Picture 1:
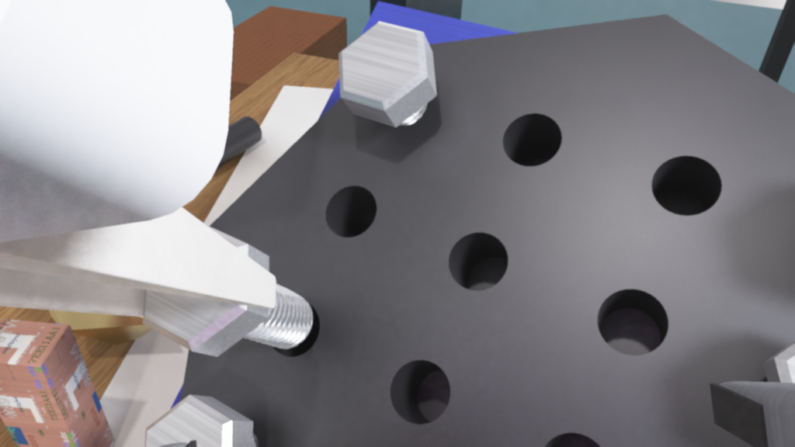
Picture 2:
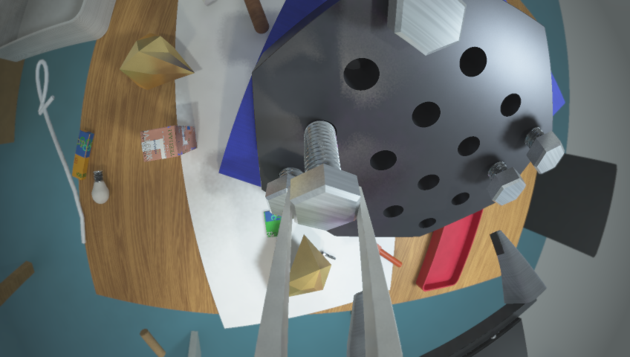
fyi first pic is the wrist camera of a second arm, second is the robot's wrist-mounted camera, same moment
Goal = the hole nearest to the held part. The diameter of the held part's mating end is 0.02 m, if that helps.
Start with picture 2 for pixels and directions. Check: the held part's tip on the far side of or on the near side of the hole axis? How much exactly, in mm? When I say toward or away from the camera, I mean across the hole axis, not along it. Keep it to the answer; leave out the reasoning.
2.2 mm to the near side
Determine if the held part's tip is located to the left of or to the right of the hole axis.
left
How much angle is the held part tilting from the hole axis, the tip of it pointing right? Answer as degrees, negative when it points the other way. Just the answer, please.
-2.1
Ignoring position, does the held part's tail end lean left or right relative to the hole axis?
right
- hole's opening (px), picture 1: [293, 328]
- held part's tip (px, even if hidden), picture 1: [288, 321]
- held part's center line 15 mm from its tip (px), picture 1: [269, 313]
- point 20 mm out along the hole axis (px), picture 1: [266, 318]
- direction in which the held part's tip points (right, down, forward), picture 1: [0.27, 0.31, 0.91]
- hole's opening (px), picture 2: [321, 133]
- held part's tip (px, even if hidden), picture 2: [319, 132]
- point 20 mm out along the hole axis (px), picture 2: [321, 153]
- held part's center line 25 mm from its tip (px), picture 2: [321, 159]
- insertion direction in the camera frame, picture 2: [0.00, -0.75, 0.66]
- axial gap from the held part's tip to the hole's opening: 2.6 mm
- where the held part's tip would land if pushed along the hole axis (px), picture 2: [319, 130]
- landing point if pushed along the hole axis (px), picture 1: [291, 322]
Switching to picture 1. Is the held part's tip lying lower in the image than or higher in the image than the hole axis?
higher
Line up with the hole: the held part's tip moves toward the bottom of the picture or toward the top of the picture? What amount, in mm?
1.7 mm down
